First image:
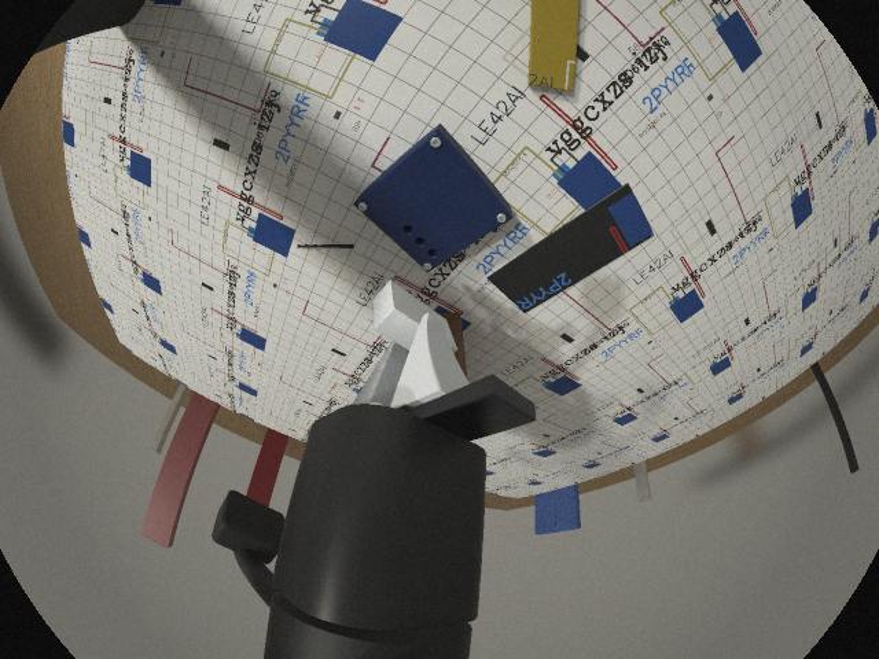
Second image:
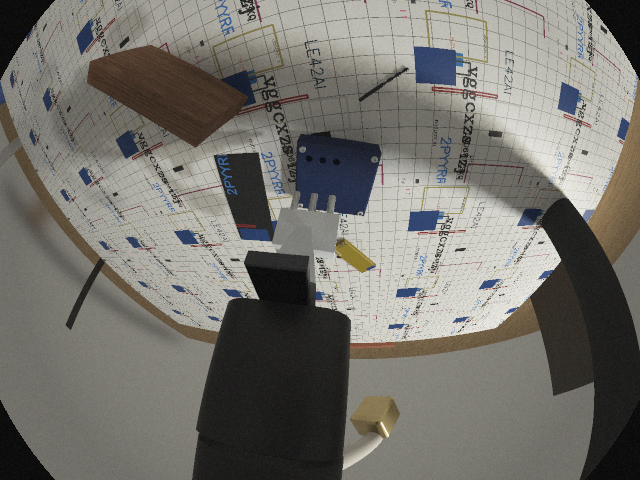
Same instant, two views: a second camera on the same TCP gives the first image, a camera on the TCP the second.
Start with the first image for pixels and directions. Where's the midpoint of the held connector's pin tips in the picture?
(407, 293)
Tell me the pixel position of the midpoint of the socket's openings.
(420, 241)
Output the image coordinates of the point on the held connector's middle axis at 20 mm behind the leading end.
(411, 313)
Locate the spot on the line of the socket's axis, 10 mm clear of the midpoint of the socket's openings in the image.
(418, 250)
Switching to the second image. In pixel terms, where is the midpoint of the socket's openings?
(322, 160)
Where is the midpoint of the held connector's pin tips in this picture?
(314, 194)
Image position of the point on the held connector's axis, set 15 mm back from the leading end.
(310, 213)
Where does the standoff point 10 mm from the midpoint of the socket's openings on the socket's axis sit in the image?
(321, 166)
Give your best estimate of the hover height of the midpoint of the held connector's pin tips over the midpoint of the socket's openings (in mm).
51.7 mm
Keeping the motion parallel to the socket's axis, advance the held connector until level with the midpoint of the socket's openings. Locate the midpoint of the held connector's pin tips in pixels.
(321, 160)
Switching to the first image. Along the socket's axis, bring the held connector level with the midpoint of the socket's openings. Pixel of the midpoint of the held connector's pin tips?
(420, 243)
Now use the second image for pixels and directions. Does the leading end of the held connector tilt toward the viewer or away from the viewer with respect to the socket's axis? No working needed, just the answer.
toward
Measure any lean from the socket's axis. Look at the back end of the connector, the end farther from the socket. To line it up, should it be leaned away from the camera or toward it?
Toward it
